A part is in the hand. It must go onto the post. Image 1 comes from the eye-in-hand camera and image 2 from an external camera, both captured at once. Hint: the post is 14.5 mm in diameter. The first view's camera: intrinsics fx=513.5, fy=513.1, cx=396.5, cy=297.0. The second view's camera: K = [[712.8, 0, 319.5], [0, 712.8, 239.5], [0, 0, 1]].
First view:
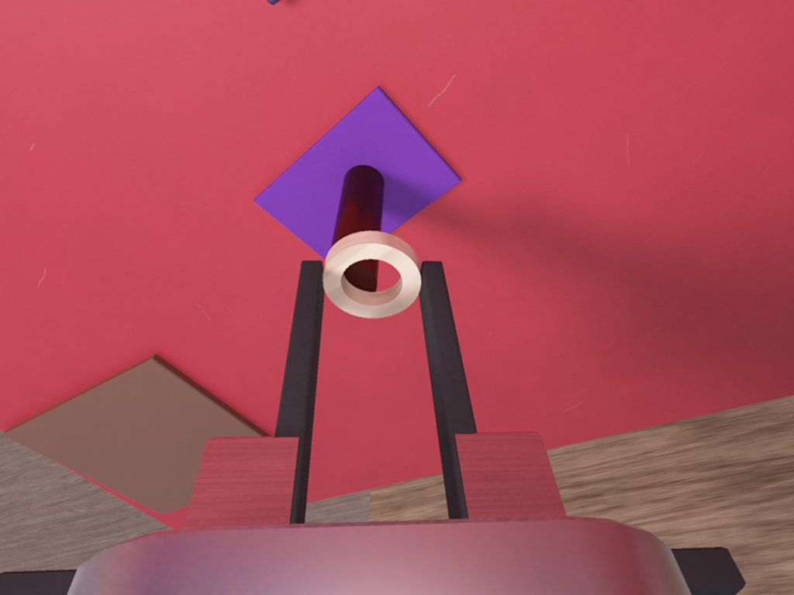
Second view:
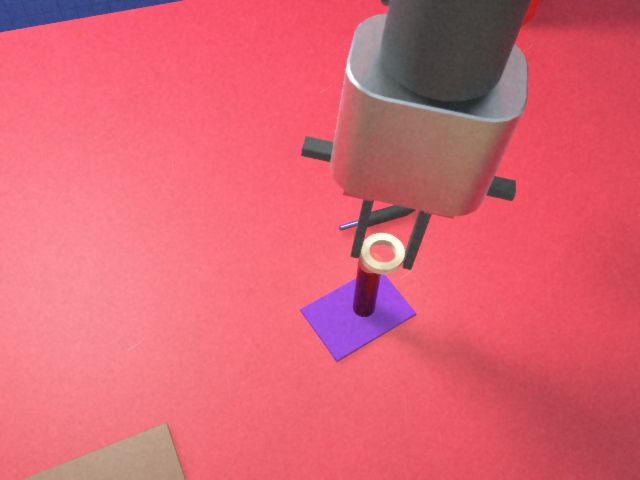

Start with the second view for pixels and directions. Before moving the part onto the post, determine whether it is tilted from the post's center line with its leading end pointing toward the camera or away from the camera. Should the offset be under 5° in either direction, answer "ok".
ok
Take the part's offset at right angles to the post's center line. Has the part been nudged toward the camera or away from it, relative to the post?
Away from it
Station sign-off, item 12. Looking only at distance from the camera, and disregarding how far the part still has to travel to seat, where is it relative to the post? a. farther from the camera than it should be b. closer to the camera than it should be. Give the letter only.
a
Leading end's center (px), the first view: x=372, y=269
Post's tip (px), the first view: x=350, y=283
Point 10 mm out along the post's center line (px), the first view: x=347, y=309
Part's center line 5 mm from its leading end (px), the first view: x=371, y=282
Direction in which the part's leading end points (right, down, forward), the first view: [0.00, -0.67, 0.74]
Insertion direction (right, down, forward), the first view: [0.02, -0.67, 0.74]
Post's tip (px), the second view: x=370, y=262
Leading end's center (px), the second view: x=381, y=256
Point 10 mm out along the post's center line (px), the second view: x=371, y=253
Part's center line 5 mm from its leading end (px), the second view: x=382, y=251
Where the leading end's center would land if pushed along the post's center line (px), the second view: x=381, y=256
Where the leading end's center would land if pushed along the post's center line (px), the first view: x=372, y=268
